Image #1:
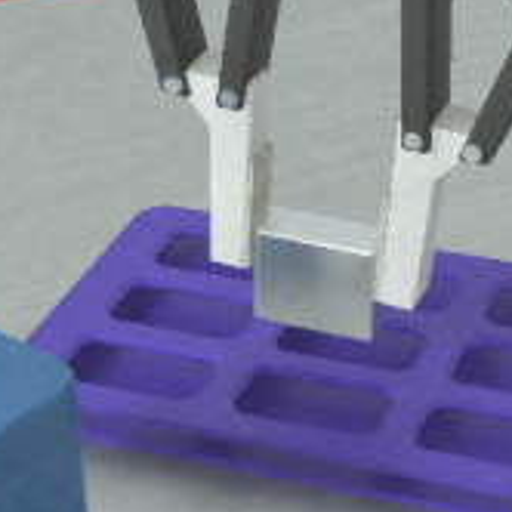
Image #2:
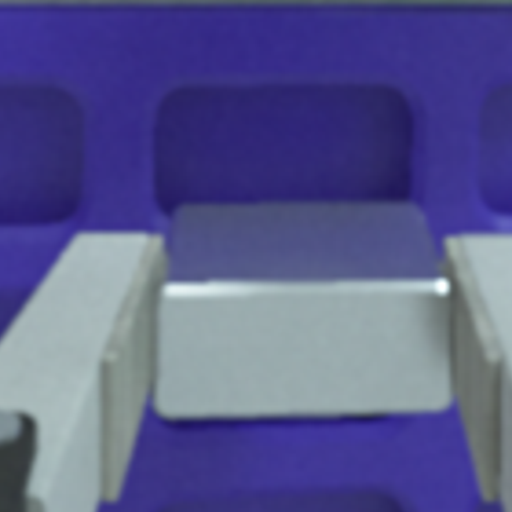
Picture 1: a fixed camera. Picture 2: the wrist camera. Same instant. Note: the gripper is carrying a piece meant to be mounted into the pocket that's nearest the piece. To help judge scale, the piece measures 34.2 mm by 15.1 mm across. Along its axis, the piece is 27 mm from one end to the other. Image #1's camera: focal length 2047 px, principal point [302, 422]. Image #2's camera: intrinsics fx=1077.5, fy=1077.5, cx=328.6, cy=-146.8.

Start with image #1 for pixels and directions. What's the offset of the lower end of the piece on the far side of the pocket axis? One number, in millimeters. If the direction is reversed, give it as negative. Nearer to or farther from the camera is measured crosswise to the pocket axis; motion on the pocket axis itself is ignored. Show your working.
Image #1: leading end at [320, 317], pocket at [312, 398]
Image #2: leading end at [297, 256], pocket at [285, 155]
Let g be the gap along the axis, d the offset away from image #1's camera, and s the offset to the right in image #1
s ≈ 2.5 mm
In image #1 it looks 21.5 mm out along the axis: 0.83 g + 0.56 d = 21.5
In image #2 it looks 13.3 mm out along the axis: 0.27 g + 0.96 d + 0.11 s = 13.3
Solving: g = 20.7 mm, d = 7.8 mm
=> 7.8

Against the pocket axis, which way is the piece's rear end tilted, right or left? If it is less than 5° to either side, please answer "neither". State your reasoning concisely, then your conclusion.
Leading end at [320, 317]
20 mm back along its center line: [322, 252]
If it were straight, that would be at [318, 252]
The difference has a component of 3.8 px right
At about 3.83 px/mm, that's 3.8 / 3.83 = 1.0 mm
Its rear end leans asin(1.0 / 20) = 3° that way, so its leading end points left
=> neither
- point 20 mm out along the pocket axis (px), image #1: [311, 336]
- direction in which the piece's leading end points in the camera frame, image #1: [-0.03, 0.83, 0.56]
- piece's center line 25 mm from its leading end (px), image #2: [304, 344]
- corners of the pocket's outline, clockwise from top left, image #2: [154, 87], [414, 85], [412, 222], [152, 227]
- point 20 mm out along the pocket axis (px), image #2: [294, 195]
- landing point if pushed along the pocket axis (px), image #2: [287, 206]
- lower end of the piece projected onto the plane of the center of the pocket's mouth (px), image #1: [321, 382]
